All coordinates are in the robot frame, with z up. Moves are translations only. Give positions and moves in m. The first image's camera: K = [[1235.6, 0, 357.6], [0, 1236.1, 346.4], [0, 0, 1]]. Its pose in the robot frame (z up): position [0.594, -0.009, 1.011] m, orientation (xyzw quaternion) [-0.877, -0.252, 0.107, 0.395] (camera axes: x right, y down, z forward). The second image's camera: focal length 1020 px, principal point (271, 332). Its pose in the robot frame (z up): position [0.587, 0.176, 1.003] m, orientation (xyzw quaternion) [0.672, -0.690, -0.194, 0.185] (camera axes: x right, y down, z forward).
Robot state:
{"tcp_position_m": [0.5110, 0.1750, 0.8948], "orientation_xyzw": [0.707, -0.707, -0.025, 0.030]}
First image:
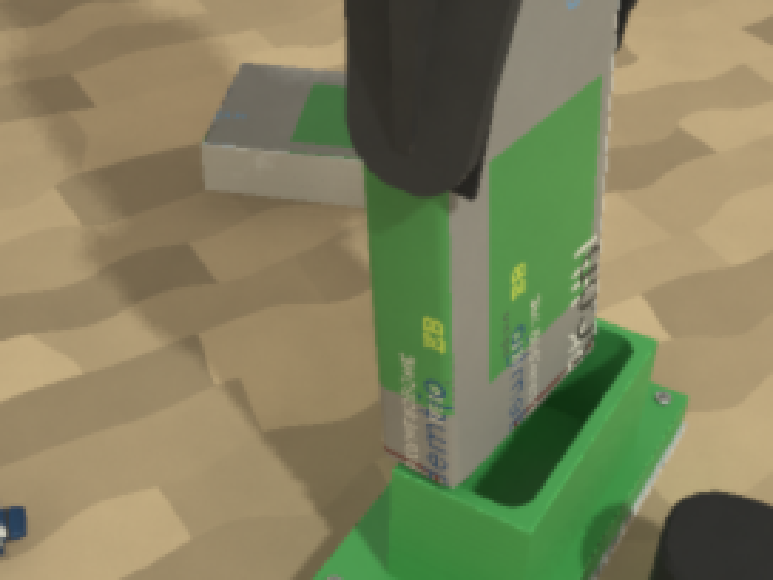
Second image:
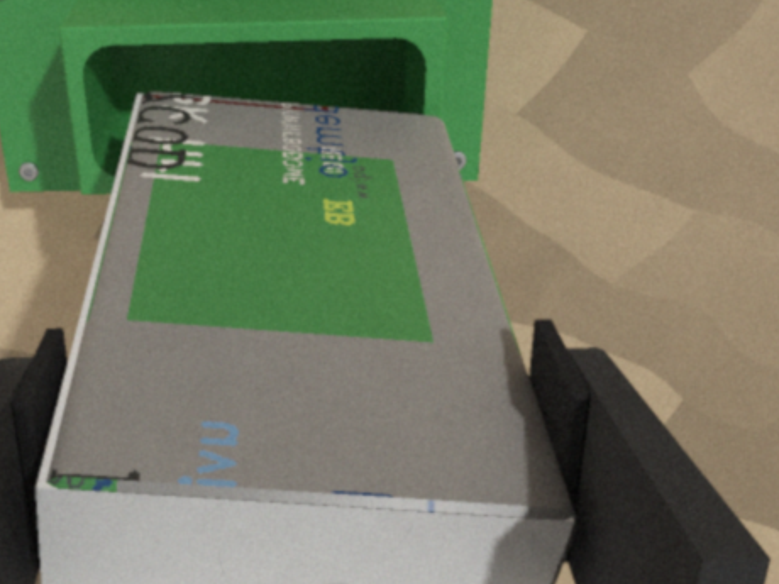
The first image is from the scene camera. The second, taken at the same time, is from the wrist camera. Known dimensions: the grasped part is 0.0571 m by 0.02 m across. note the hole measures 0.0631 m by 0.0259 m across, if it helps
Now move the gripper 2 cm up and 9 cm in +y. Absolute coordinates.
[0.5110, 0.2650, 0.9148]
